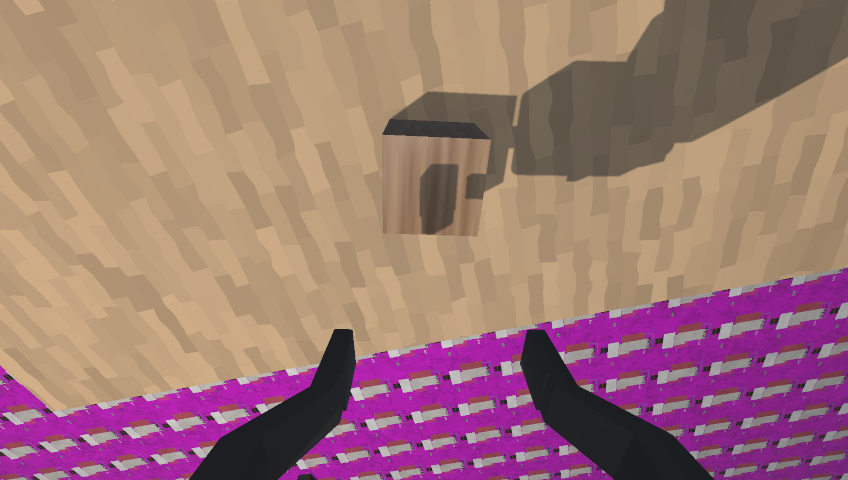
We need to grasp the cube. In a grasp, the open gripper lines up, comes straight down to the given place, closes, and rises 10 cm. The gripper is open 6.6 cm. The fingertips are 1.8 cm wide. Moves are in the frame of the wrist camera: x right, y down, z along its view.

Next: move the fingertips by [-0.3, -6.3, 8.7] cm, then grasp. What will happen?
It's held firmly, and lifts cleanly.

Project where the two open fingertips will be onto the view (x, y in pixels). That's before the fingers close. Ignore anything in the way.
[377, 206] and [478, 207]
